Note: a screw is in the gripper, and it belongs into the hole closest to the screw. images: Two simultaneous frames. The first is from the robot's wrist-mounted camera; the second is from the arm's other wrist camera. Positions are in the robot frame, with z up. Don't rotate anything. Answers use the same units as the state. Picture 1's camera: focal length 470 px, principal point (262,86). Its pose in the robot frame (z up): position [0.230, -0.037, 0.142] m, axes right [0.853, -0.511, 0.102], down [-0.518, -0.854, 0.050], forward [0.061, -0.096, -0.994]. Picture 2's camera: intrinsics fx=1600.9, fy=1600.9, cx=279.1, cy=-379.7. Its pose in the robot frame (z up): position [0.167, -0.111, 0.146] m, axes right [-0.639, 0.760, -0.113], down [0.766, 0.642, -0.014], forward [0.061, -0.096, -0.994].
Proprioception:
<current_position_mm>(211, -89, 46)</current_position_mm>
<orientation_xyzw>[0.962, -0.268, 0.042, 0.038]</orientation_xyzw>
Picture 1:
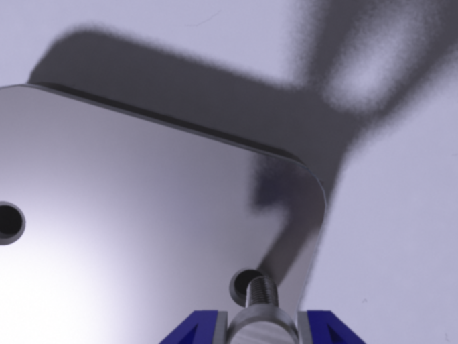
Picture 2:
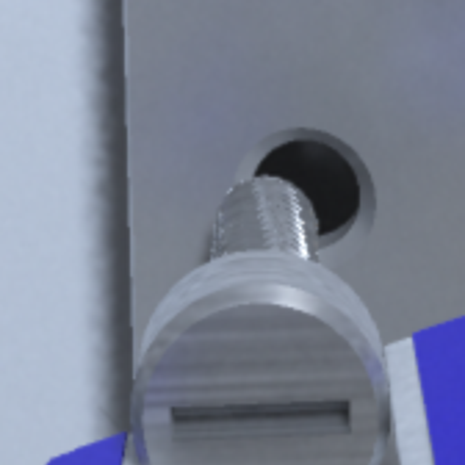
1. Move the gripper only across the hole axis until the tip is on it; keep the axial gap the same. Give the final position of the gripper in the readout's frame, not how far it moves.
(208, -88, 46)
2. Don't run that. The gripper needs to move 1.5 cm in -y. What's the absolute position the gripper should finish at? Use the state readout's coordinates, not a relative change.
(211, -104, 46)
